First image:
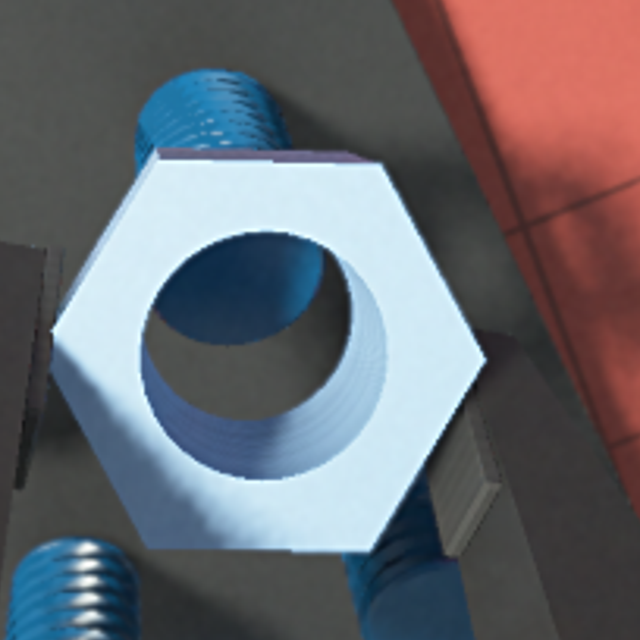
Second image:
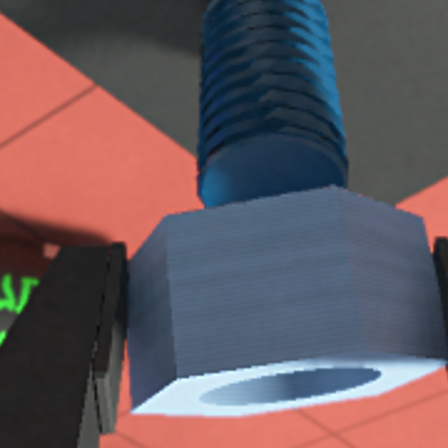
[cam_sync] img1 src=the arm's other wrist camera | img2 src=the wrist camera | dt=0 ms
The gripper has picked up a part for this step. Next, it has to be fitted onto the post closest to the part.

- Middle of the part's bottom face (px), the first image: x=247, y=314
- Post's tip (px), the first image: x=232, y=270
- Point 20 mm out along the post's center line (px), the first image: x=249, y=366
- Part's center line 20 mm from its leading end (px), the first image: x=264, y=354
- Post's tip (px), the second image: x=273, y=190
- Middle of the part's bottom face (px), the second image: x=270, y=241
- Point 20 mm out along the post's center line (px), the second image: x=279, y=302
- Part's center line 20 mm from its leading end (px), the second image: x=290, y=384
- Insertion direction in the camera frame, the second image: [-0.02, -0.67, 0.74]
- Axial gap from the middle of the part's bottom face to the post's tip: 9.6 mm
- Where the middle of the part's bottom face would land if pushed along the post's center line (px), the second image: x=267, y=190
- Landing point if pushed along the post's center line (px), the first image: x=239, y=271
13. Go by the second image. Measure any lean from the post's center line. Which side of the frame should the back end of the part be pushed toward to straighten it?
Left
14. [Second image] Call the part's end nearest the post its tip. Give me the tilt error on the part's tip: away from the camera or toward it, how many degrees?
Toward the camera, 21°
